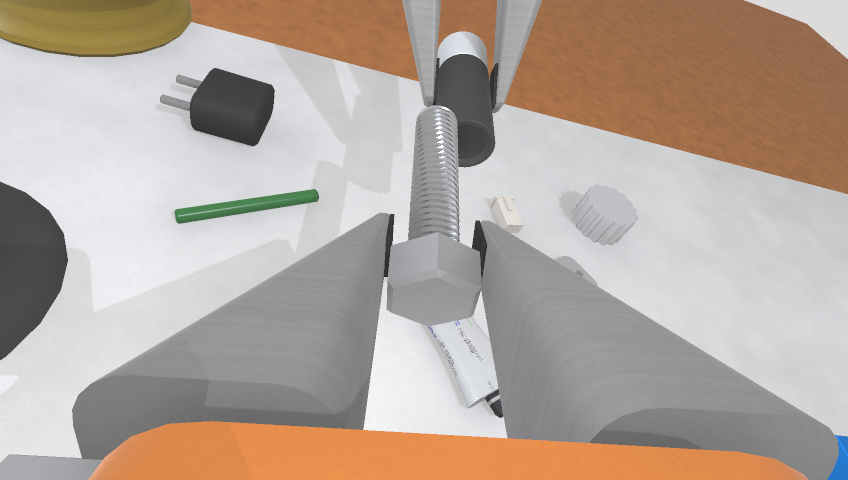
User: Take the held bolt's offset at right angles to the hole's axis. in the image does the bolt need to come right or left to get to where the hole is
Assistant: right
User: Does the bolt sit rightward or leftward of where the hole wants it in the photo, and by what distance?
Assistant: Leftward, 10.9 mm
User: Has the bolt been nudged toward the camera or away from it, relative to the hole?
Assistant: Toward it
